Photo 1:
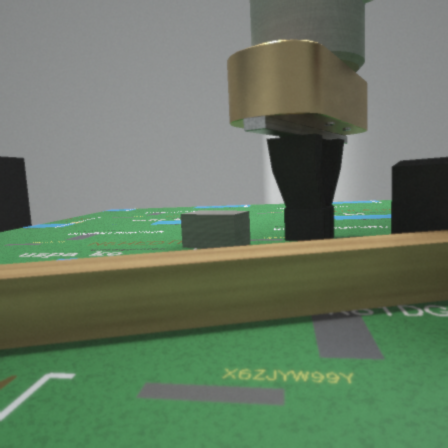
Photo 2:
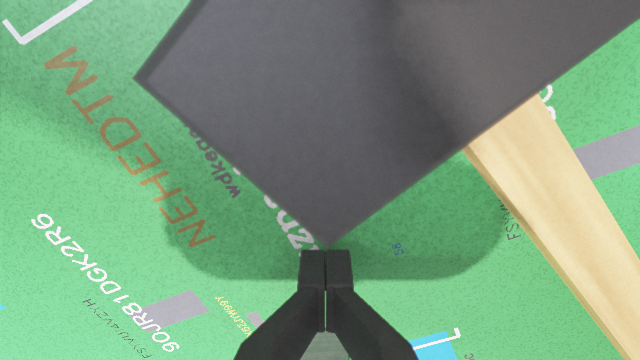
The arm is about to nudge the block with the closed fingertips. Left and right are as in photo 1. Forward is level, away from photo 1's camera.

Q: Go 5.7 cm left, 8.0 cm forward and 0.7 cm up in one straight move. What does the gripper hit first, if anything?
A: The block
